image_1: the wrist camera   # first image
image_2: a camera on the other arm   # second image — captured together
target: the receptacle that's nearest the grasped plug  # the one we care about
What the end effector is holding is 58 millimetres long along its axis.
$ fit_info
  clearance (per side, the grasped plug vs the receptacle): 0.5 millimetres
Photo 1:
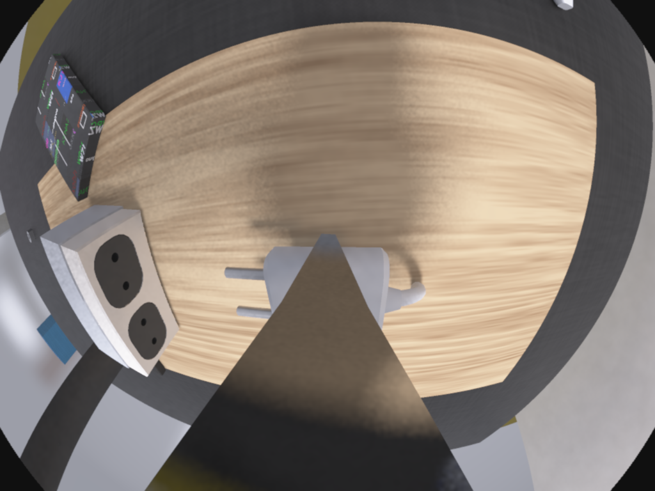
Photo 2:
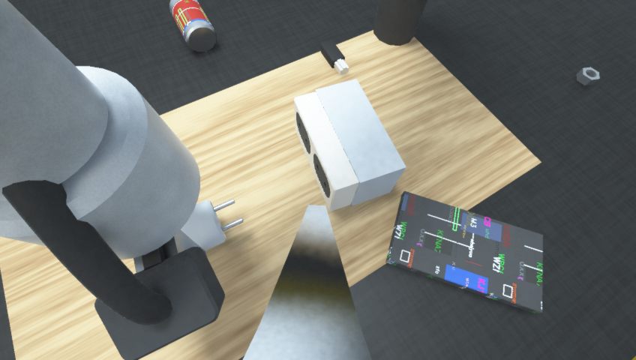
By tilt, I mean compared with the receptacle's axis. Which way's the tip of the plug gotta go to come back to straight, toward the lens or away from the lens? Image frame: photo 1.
Toward
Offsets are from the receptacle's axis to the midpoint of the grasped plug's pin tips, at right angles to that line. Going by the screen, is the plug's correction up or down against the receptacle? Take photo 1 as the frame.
The correction is down on the screen.
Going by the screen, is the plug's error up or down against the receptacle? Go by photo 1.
The error is up on the screen.
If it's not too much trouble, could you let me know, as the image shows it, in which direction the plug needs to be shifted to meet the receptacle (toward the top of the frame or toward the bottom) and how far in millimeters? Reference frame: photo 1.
Toward the bottom of the frame, 4.3 mm
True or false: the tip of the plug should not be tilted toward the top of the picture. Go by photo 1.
False
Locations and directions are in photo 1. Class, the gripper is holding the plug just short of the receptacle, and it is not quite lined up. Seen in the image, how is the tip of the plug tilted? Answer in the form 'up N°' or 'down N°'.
down 5°
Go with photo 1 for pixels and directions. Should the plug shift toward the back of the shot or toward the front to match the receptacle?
Toward the back
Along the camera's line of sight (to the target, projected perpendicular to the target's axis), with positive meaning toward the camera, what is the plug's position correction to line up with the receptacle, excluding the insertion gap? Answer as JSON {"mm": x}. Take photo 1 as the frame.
{"mm": -4.5}
